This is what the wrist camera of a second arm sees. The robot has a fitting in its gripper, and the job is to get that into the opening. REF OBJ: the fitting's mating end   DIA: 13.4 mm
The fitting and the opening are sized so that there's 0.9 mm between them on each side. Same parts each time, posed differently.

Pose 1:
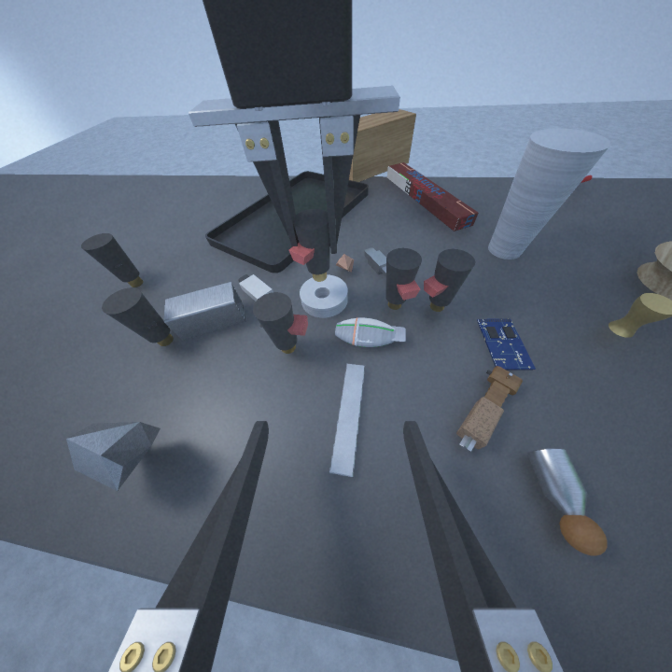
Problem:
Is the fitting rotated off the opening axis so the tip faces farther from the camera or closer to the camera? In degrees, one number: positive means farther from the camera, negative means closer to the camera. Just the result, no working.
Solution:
0

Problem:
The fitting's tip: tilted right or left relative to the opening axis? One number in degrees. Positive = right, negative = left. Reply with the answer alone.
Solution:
0

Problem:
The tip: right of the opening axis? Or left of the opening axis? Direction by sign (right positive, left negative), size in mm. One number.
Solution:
0.0

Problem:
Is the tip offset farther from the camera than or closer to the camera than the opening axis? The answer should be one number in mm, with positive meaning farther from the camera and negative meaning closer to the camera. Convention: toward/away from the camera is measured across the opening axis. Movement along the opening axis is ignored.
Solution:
0.0
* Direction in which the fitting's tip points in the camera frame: [0.06, 0.58, 0.81]

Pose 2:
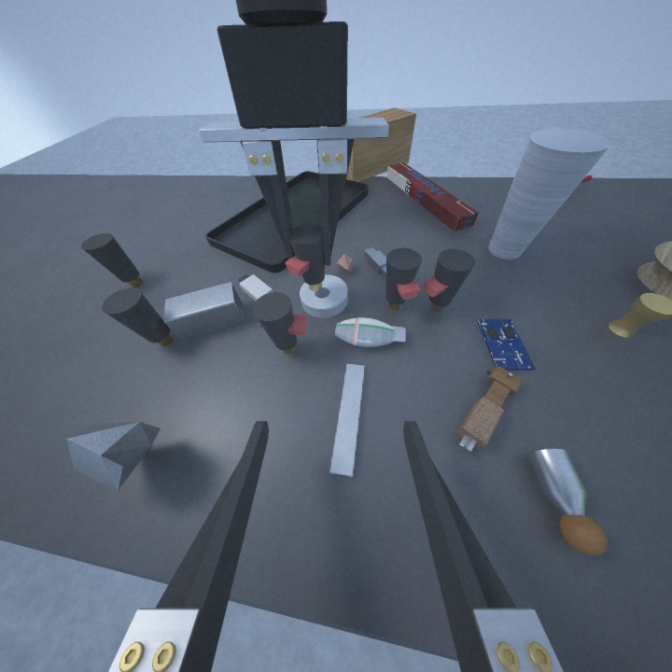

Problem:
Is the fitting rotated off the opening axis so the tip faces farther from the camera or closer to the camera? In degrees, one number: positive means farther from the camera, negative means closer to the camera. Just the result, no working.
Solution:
0

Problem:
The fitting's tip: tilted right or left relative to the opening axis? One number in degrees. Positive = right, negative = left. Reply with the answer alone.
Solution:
0

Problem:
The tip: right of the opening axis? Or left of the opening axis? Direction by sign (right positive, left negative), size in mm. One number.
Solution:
-5.5

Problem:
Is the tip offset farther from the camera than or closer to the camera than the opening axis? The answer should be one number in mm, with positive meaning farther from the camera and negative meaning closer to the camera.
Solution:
+0.9
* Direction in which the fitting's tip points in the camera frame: [0.06, 0.58, 0.81]

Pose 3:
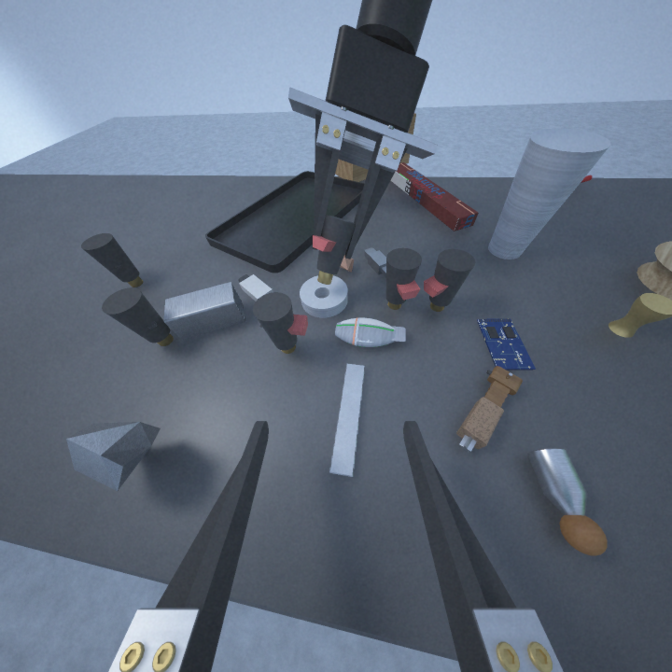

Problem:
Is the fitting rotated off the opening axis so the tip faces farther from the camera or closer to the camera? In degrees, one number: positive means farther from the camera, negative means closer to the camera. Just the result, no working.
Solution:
-24

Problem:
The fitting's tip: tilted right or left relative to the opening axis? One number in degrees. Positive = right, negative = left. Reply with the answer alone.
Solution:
-22

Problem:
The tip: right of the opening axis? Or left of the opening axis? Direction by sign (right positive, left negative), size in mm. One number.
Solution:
+3.2

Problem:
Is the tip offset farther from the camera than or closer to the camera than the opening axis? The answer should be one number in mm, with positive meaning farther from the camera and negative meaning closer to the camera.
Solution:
-0.9
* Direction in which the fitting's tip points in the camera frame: [-0.27, 0.85, 0.46]

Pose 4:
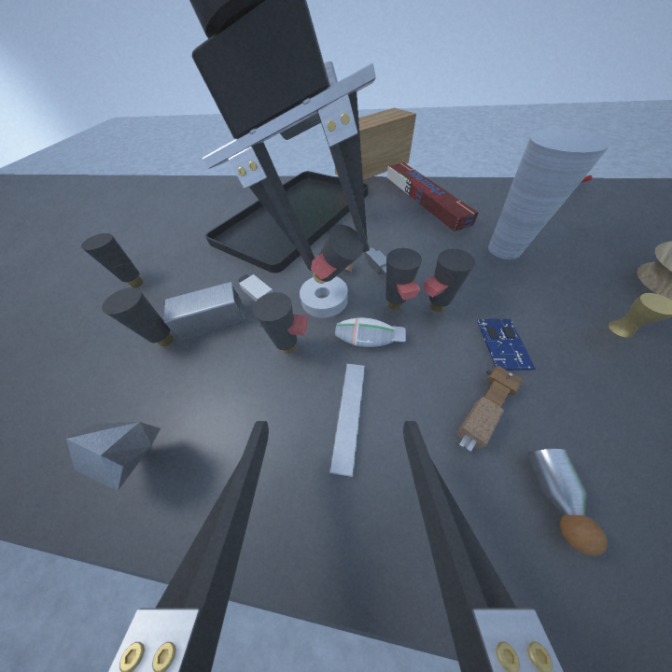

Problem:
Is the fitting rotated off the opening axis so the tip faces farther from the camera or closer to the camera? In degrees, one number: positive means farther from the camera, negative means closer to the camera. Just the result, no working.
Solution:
+24

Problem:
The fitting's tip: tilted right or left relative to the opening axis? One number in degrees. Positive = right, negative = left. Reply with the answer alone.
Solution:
-24

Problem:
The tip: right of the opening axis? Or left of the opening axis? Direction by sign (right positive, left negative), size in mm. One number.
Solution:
-0.1

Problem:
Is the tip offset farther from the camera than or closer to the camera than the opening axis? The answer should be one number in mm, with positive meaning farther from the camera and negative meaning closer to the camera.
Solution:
-0.5
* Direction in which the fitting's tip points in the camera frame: [-0.41, 0.25, 0.88]

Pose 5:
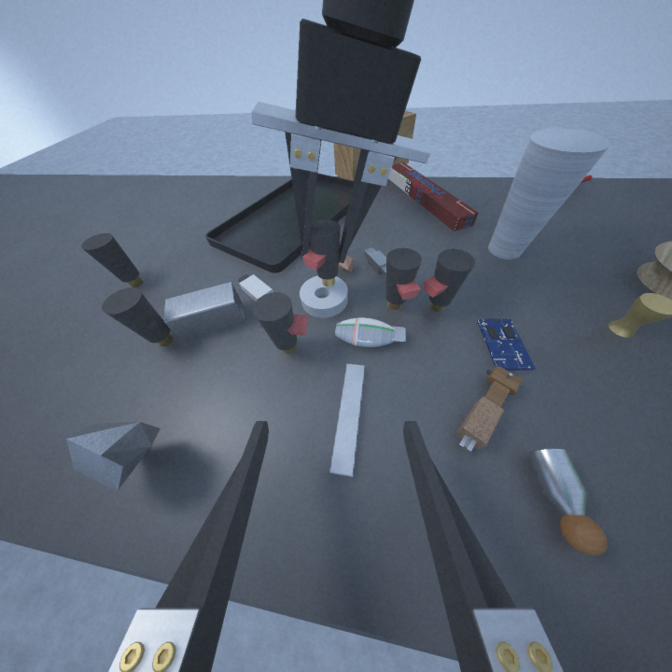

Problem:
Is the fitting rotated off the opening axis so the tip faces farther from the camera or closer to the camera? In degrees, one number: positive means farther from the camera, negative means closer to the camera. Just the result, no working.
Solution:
-3

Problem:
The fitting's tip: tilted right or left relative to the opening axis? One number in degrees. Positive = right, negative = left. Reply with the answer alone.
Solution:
0

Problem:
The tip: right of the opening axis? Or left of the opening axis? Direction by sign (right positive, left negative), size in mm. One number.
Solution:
+7.7

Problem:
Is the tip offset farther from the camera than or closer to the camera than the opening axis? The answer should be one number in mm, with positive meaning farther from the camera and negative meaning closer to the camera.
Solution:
+7.9
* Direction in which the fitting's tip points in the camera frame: [0.06, 0.63, 0.78]

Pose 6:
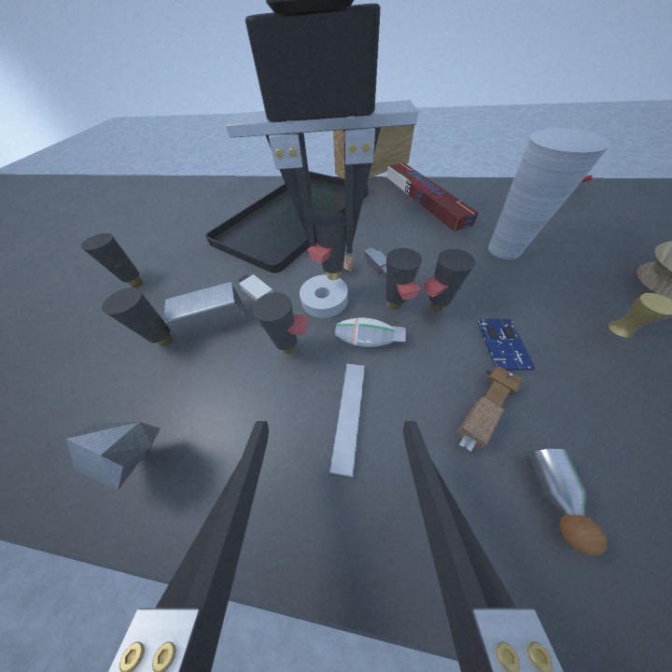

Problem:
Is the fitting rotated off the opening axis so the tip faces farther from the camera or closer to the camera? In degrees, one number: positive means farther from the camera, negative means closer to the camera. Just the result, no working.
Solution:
-1

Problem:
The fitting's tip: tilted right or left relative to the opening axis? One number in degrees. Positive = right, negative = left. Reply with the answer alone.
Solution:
-1

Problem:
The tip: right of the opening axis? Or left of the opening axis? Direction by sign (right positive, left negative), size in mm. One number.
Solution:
+13.1

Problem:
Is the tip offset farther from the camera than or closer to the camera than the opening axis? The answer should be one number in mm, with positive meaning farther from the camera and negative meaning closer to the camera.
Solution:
+9.3
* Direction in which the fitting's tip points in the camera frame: [0.04, 0.60, 0.80]

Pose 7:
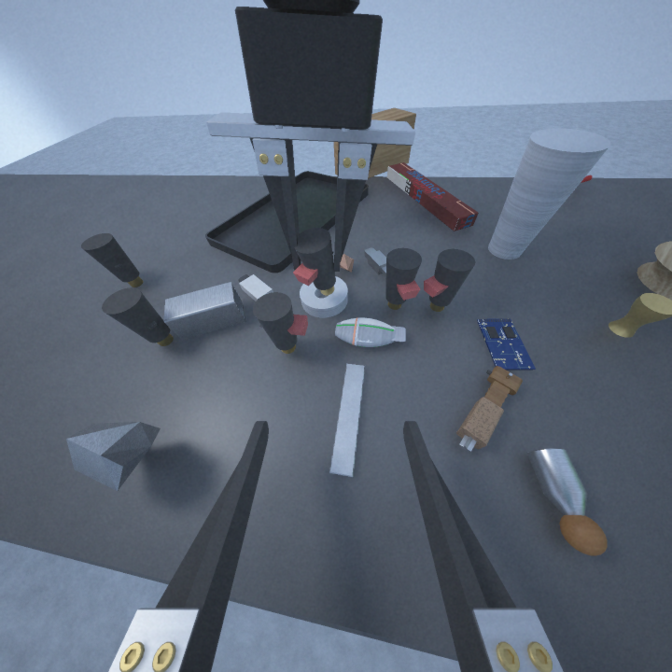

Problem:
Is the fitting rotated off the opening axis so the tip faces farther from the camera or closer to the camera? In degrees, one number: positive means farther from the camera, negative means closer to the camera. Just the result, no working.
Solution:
+4

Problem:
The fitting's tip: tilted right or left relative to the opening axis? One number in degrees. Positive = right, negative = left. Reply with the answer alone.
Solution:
+8

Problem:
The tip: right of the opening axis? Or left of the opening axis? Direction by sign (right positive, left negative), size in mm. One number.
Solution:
+5.6

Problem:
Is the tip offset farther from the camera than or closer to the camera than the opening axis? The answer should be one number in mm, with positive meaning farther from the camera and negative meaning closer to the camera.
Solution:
-9.7
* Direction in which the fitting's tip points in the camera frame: [0.18, 0.50, 0.85]

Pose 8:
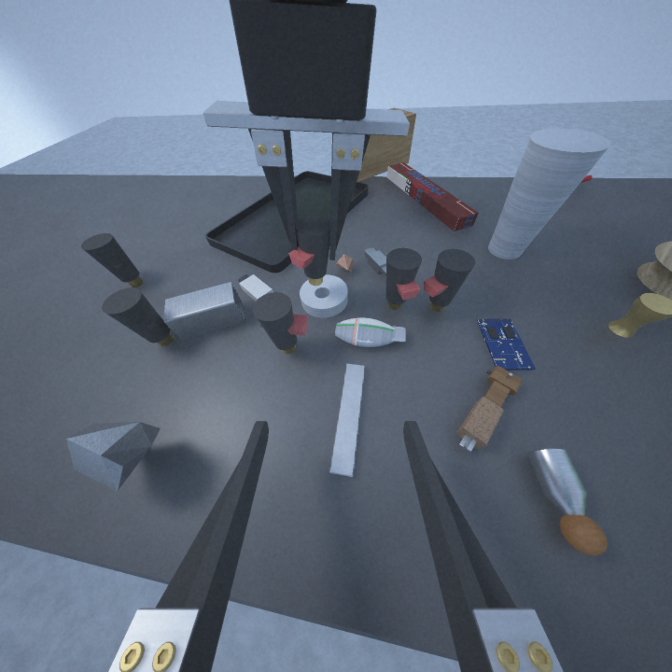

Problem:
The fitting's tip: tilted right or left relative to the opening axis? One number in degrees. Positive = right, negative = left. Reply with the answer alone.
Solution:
-5

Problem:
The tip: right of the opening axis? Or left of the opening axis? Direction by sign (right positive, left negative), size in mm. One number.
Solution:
-4.5

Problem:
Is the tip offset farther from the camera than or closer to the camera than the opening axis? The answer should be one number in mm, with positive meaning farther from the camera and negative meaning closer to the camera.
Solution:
+0.9
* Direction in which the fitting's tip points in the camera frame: [-0.04, 0.58, 0.81]
